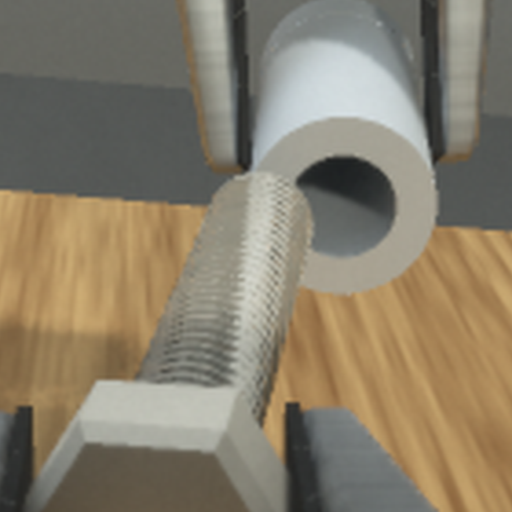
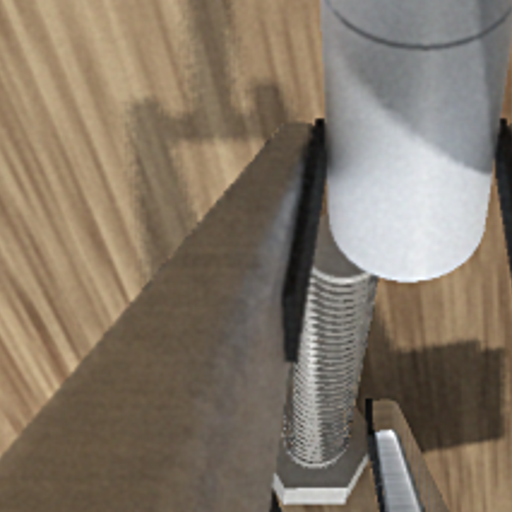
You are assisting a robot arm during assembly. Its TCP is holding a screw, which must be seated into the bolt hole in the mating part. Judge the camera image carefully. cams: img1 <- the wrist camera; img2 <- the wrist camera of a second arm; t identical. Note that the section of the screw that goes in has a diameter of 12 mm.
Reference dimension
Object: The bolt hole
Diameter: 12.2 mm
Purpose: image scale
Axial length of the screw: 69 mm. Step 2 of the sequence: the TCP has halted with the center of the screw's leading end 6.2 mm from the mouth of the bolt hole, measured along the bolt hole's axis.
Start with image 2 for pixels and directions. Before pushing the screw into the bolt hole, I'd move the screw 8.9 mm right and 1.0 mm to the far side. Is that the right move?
No. Swing the screw's tail end 5° right, pivoting on its tip. Then make that move, and slide it straight in.
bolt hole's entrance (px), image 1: [341, 207]
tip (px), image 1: [260, 222]
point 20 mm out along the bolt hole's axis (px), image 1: [344, 277]
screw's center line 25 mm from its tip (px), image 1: [229, 312]
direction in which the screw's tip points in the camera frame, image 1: [0.17, -0.44, 0.88]
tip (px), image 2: [341, 244]
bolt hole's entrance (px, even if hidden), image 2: [407, 213]
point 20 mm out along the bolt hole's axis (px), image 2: [403, 291]
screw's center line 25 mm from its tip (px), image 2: [329, 336]
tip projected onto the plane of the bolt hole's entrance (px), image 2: [341, 218]
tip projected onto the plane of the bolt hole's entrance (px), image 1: [262, 201]
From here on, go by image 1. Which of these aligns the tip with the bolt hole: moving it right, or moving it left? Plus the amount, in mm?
right, 8.9 mm
